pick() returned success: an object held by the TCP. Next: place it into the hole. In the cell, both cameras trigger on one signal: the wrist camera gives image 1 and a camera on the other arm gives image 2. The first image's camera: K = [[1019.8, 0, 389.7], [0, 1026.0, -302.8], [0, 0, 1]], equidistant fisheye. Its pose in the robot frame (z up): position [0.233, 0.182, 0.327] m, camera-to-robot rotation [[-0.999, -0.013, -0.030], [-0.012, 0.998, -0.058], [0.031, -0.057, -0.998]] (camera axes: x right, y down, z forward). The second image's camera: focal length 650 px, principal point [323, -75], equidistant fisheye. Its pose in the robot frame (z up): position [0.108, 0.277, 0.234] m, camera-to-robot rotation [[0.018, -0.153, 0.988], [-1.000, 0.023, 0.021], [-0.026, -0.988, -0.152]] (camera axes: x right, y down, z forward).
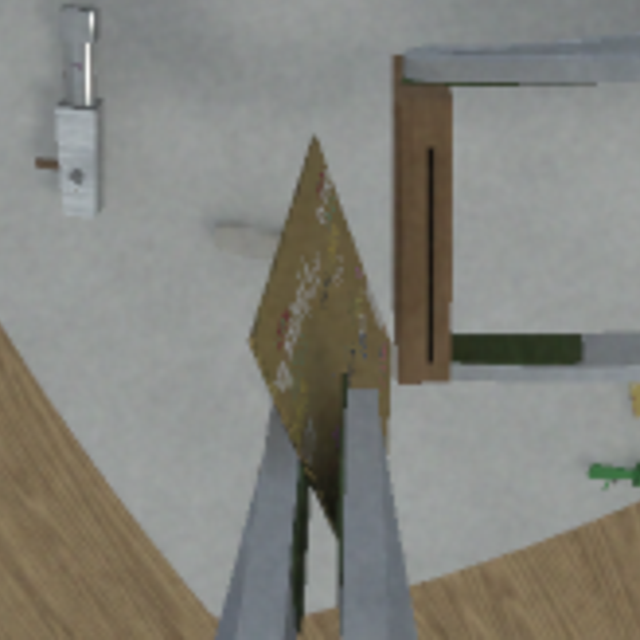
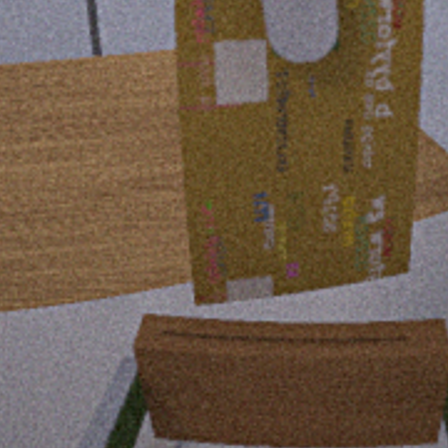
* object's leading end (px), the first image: [353, 245]
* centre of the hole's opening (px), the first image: [430, 261]
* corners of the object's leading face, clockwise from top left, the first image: [314, 141], [318, 140], [390, 341], [387, 342]
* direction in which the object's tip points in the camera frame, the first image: [0.03, 0.09, 1.00]
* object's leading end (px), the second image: [305, 291]
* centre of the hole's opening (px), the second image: [283, 338]
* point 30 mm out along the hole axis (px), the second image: [279, 235]
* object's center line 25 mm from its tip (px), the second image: [305, 206]
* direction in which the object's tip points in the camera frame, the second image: [-0.01, 1.00, 0.10]
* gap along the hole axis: 0.7 mm
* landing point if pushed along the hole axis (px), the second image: [305, 293]
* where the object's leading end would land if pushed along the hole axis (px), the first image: [353, 244]
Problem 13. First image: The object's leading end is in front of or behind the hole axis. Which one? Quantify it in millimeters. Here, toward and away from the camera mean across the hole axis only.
in front, 5.3 mm
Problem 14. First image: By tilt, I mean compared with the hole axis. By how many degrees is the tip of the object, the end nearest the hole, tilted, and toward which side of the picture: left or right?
3° to the right
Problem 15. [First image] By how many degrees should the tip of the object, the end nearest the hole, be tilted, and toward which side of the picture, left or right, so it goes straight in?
3° to the left
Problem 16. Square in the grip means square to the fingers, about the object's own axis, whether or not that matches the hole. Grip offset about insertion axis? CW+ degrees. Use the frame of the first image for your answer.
-17°
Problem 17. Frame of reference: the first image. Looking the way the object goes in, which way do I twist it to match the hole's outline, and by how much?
Clockwise, 17°
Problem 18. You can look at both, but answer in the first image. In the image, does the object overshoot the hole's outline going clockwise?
No.
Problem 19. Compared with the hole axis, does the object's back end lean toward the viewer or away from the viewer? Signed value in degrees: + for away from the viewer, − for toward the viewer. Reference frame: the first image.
-1
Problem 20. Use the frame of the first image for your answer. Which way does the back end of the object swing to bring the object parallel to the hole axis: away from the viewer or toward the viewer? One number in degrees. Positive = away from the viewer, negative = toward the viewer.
1
